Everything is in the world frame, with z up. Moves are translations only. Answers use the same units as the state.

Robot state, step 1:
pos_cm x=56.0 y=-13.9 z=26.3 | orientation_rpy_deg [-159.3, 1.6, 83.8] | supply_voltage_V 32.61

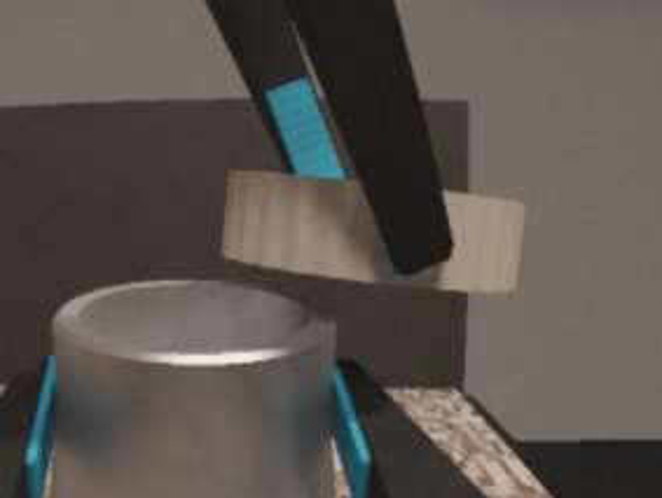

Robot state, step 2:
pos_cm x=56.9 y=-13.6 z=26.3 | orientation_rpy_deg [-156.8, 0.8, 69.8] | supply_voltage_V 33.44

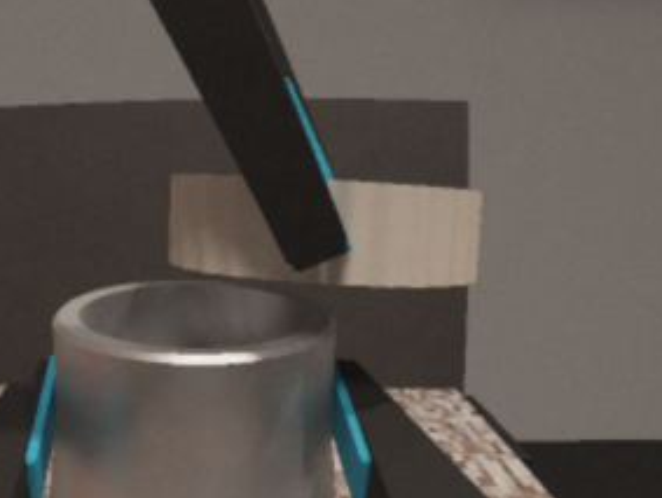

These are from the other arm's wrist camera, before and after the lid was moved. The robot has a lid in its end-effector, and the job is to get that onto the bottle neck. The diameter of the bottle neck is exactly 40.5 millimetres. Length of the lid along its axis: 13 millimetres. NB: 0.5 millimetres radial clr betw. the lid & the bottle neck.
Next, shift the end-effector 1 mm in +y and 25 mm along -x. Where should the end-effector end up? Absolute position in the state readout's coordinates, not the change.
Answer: x=54.4 y=-13.5 z=26.3
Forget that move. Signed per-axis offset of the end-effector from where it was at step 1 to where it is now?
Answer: x=0.9 y=0.3 z=0.0
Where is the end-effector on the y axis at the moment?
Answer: -13.6
